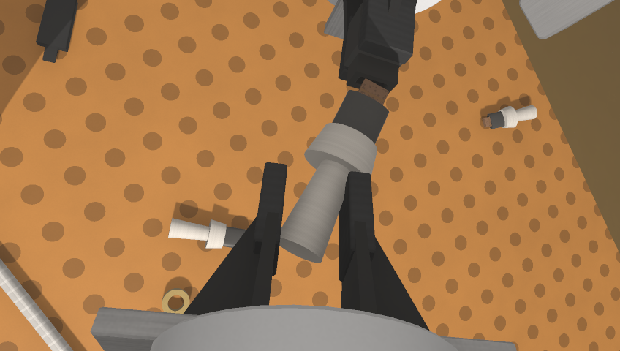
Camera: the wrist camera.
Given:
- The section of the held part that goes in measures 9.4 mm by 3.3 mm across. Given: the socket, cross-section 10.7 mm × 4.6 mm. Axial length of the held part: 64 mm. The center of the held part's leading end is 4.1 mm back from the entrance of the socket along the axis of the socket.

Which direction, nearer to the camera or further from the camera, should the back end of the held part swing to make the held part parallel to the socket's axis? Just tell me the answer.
Further
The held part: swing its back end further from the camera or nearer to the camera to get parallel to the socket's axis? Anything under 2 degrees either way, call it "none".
Further
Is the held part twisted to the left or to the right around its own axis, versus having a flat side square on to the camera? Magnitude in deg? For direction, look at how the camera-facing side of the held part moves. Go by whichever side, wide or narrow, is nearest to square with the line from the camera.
6 degrees right
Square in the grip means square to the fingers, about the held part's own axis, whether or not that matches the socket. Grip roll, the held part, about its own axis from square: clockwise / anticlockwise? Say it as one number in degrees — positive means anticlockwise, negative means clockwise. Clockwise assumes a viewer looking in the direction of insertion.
-9
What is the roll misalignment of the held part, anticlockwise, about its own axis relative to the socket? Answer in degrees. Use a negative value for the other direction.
4
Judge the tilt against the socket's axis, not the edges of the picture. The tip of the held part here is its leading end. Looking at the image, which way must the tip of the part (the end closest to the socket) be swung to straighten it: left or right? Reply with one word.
left
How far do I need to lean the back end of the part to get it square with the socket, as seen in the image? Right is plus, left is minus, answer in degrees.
16°
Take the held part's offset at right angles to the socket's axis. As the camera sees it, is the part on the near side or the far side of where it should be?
the near side
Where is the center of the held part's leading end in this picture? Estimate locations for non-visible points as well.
[375, 87]
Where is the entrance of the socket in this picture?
[371, 84]
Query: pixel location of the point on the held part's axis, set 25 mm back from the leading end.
[348, 143]
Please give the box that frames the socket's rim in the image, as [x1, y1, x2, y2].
[355, 77, 387, 91]
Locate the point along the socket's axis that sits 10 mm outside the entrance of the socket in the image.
[369, 108]
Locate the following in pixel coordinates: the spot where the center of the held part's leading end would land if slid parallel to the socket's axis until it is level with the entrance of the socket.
[376, 77]
